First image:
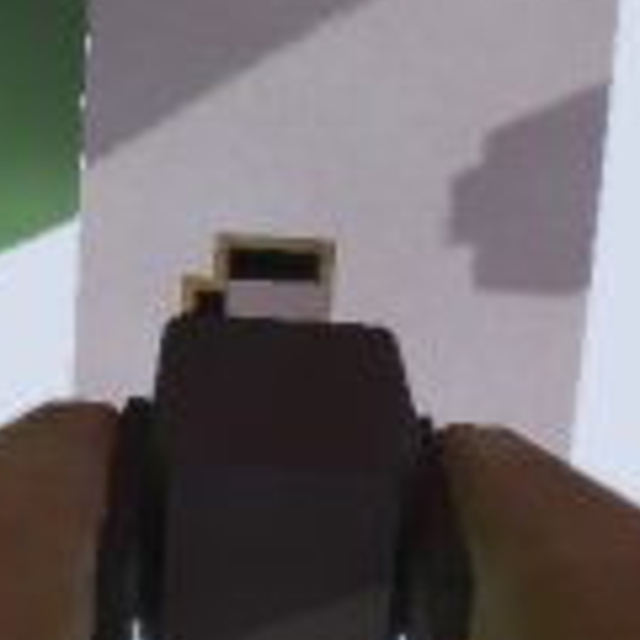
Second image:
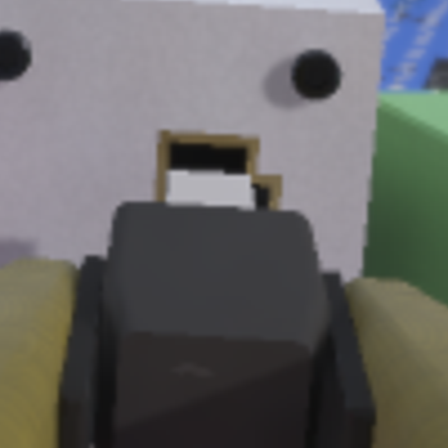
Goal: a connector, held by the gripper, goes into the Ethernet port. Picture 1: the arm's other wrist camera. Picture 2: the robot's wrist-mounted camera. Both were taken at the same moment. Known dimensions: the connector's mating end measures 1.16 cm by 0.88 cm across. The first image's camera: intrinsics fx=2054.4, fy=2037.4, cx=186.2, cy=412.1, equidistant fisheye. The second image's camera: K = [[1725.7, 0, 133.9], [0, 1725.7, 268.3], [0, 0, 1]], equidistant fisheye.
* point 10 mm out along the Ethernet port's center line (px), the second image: (204, 245)
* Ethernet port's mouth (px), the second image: (204, 210)
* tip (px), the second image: (204, 240)
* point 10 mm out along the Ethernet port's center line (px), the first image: (271, 367)
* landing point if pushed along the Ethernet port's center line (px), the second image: (204, 210)

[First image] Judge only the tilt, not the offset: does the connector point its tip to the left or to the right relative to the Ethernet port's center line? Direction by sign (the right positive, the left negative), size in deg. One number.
0.3
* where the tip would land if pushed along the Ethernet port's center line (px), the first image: (269, 327)
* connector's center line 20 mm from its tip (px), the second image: (207, 325)
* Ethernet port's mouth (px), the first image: (269, 327)
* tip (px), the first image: (271, 362)

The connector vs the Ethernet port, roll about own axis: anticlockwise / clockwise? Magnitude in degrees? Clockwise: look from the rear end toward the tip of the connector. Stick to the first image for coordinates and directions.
0.0 degrees
